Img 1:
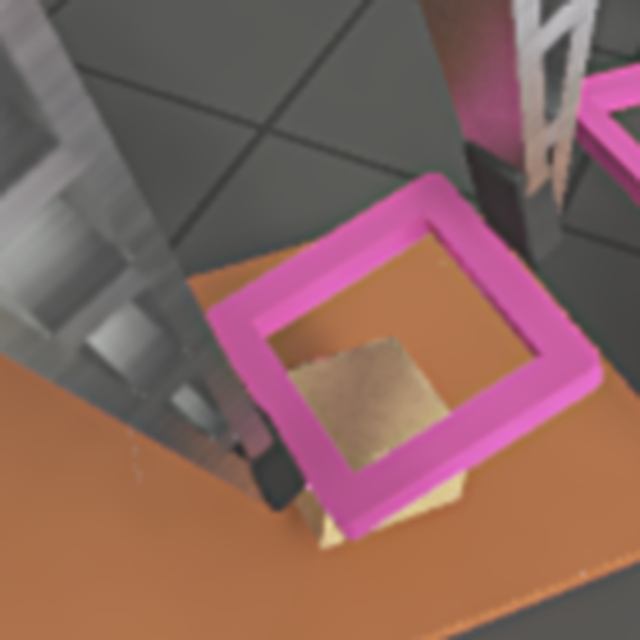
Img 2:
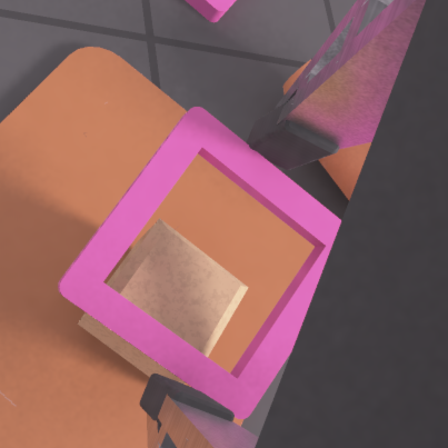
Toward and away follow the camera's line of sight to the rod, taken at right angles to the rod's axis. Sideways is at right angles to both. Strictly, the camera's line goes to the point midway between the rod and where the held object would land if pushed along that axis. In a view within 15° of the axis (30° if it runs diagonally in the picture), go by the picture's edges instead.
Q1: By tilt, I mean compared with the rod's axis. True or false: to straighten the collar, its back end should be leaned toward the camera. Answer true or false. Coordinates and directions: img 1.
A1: false
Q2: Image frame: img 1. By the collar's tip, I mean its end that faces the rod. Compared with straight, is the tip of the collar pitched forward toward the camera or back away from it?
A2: The tip is pitched back away from the camera.
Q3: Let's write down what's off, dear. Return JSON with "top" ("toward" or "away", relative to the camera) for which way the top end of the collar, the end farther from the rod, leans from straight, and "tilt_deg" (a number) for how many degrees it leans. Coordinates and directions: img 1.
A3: {"top": "toward", "tilt_deg": 15}
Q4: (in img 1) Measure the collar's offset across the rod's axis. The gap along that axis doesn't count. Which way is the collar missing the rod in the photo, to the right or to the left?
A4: It's missing it to the right.
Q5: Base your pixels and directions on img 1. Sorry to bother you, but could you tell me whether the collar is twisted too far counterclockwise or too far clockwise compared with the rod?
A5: Counterclockwise
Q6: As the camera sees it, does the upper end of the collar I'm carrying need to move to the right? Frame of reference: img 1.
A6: Yes
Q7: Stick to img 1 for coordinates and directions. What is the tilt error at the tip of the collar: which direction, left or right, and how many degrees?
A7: Right, 16°
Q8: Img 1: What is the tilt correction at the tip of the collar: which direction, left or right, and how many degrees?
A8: Left, 16°
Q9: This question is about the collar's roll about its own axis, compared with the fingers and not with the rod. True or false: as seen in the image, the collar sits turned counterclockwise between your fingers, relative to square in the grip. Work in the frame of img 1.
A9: False
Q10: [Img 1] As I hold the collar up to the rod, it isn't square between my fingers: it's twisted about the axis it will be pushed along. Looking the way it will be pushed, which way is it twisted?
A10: Clockwise
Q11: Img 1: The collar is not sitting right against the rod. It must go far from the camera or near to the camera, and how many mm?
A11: Near to the camera, by 1.9 mm.
